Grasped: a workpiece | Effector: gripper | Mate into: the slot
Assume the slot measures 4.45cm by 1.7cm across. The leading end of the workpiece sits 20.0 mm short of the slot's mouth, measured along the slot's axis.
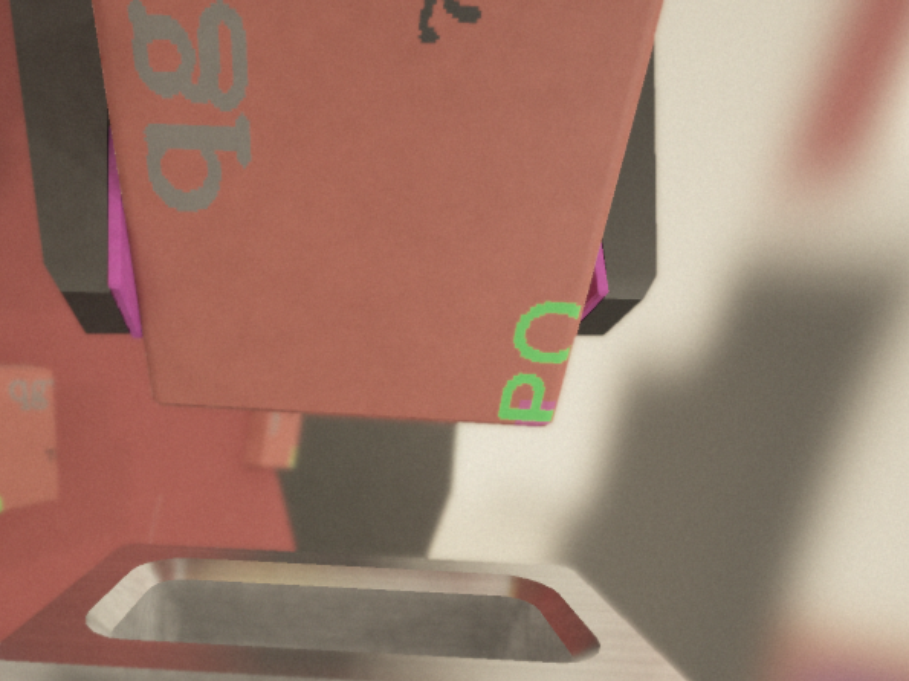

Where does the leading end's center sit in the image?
(351, 397)
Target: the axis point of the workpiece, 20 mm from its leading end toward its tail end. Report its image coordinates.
(363, 174)
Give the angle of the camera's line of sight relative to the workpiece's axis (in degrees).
71
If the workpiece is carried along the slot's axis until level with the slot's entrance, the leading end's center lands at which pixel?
(342, 570)
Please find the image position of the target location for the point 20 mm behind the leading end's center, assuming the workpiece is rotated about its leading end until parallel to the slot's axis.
(362, 182)
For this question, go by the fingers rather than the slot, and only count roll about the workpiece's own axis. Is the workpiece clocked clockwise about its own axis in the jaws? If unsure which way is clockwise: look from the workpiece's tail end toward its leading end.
Yes
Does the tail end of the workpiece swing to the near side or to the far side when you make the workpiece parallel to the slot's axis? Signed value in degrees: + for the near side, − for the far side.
-15
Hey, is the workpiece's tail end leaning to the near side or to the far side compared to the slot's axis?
Near side
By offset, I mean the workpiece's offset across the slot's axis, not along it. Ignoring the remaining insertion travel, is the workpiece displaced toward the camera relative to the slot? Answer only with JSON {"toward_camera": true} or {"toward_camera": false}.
{"toward_camera": false}
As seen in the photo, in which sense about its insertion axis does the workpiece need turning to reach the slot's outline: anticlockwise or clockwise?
anticlockwise
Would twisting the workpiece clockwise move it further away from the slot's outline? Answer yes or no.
Yes
